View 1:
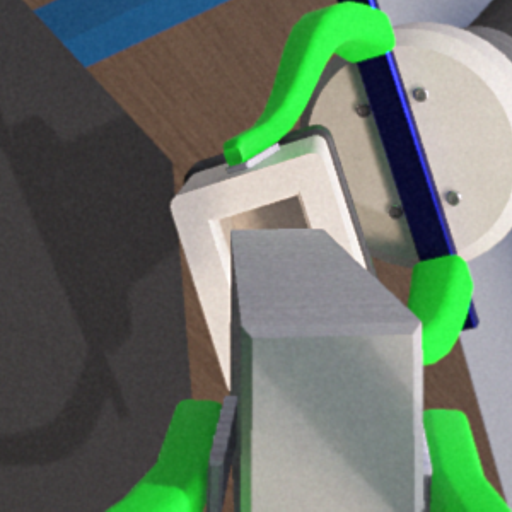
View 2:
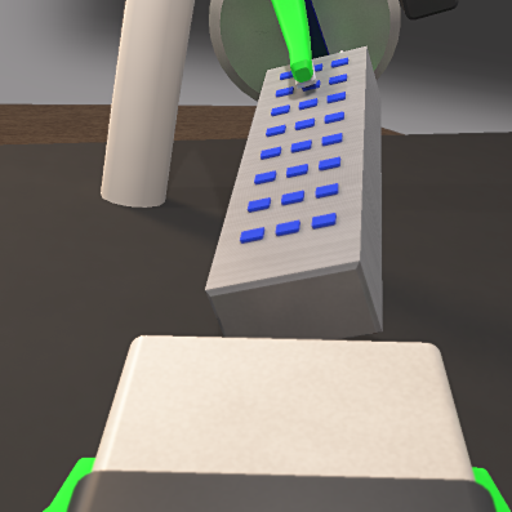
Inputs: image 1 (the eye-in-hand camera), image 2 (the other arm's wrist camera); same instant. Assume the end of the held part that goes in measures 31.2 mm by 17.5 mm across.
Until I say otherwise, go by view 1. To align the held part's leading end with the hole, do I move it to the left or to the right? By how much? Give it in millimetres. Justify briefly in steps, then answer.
Leading end at (276, 312), hole at (278, 281)
Gap along the axis ≈ 32.4 mm
Pushed straight in, it lands at (284, 271)
Its miss has a component of 6.6 px to the right
Scale that way ≈ 4.63 px/mm
Offset = 6.6 / 4.63 = 1.4 mm
Answer: 1.4 mm left
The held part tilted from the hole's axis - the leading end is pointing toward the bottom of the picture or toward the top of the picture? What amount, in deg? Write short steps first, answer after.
Leading end at (276, 312)
50 mm back along its center line: (293, 366)
If it were straight, that would be at (257, 407)
The difference has a component of 40.5 px toward the top of the picture
At about 6.84 px/mm, that's 40.5 / 6.84 = 5.9 mm
Its back end leans asin(5.9 / 50) = 7° that way, so its leading end points toward the bottom of the picture
Answer: 7° down
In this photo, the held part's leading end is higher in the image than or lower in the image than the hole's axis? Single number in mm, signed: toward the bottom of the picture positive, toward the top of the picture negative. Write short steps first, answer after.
Leading end at (276, 312), hole at (278, 281)
Gap along the axis ≈ 32.4 mm
Pushed straight in, it lands at (284, 271)
Its miss has a component of 9.6 px toward the top of the picture
Scale that way ≈ 4.62 px/mm
Offset = 9.6 / 4.62 = 2.1 mm
Answer: -2.1
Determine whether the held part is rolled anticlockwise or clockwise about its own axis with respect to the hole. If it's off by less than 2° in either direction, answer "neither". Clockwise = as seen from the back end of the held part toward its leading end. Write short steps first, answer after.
Across its leading end, its midline runs from (235, 313) to (317, 312)
Matched to the hole, that would run from (237, 326) to (315, 299)
So it's rolled about 18° clockwise
Answer: Clockwise
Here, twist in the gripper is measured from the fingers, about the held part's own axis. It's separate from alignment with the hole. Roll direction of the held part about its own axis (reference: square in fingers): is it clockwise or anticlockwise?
Anticlockwise
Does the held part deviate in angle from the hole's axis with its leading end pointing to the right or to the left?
Left
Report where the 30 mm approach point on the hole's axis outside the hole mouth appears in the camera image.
(269, 320)
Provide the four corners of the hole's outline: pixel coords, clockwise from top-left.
(212, 222), (297, 195), (343, 339), (259, 366)
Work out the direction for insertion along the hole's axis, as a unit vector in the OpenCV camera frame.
[0.00, -0.01, 1.00]
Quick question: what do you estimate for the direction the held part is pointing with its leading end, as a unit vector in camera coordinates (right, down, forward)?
[-0.10, 0.11, 0.99]
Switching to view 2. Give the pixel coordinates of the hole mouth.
(283, 432)
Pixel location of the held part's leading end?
(293, 314)
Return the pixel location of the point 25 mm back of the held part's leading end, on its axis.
(303, 241)
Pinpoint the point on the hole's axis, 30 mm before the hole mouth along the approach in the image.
(284, 329)
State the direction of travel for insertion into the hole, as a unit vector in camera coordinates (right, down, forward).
[-0.01, 0.33, -0.94]
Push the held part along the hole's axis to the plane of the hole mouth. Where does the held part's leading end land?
(293, 422)
